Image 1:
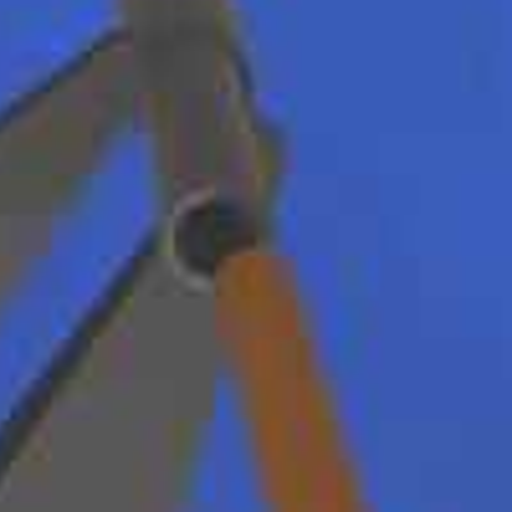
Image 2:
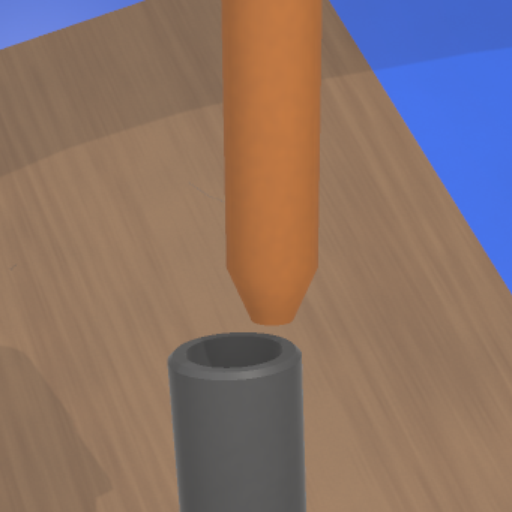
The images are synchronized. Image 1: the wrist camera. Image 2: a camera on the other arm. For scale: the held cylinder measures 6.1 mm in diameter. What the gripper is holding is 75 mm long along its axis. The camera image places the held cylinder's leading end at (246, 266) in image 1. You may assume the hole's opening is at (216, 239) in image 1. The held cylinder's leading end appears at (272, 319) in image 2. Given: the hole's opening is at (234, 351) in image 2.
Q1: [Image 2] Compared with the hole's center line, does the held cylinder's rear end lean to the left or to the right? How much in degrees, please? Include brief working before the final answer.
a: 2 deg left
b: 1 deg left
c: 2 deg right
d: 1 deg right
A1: Leading end at (272, 319)
10 mm back along its center line: (271, 169)
If it were straight, that would be at (266, 169)
The difference has a component of 5.8 px to the right
At about 15.61 px/mm, that's 5.8 / 15.61 = 0.4 mm
Its rear end leans asin(0.4 / 10) = 2° that way, so its leading end points to the left
So: c
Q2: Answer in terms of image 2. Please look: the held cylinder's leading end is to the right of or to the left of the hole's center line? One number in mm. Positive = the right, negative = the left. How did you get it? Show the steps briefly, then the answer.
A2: Leading end at (272, 319), hole at (234, 351)
Gap along the axis ≈ 2.1 mm
Pushed straight in, it lands at (273, 348)
Its miss has a component of 39.4 px to the right
Scale that way ≈ 14.59 px/mm
Offset = 39.4 / 14.59 = 2.7 mm
So: +2.7
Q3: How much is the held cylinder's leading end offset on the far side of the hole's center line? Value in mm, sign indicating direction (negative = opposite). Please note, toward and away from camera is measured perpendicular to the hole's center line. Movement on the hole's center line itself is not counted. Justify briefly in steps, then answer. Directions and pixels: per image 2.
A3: Image 2: leading end at (272, 319), hole at (234, 351)
Image 1: leading end at (246, 266), hole at (216, 239)
Let g be the gap along the axis, d the offset away from image 2's camera, and s the offset to the right in image 2
s ≈ 2.7 mm
In image 2 it looks 2.0 mm out along the axis: 0.95 g + 0.32 d - 0.01 s = 2.0
In image 1 it looks 2.5 mm out along the axis: 0.38 g - 0.63 d + 0.68 s = 2.5
Solving: g = 2.1 mm, d = 0.2 mm
So: +0.2
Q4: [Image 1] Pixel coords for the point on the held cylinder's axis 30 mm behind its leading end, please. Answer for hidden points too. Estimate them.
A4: (296, 449)
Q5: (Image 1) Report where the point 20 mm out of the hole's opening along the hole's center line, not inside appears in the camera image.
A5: (235, 346)
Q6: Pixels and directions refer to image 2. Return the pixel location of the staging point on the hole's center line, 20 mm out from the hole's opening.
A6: (216, 40)
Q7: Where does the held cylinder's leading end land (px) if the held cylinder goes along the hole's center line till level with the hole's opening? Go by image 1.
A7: (244, 256)
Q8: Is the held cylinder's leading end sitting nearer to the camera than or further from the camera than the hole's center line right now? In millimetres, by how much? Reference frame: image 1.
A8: Further, 1.9 mm
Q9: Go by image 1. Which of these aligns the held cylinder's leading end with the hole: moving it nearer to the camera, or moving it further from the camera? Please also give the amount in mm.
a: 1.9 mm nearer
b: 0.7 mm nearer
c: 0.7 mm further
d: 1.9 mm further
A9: a
